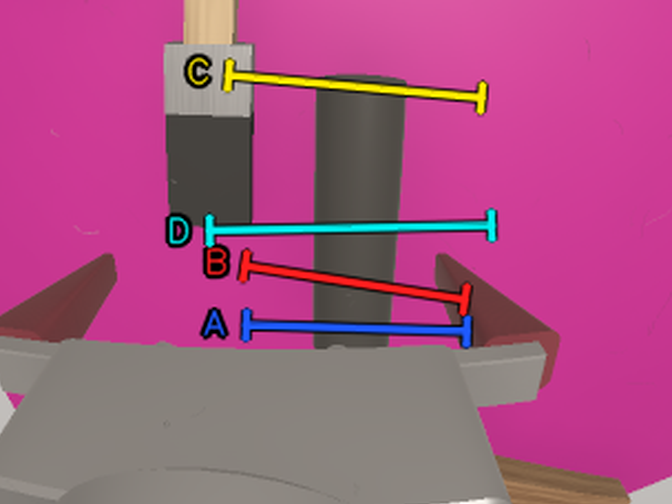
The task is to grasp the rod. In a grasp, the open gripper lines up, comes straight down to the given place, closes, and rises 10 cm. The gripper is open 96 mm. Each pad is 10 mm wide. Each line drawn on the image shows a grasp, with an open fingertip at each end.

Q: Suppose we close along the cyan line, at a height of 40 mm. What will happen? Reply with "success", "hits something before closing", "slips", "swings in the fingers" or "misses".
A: misses
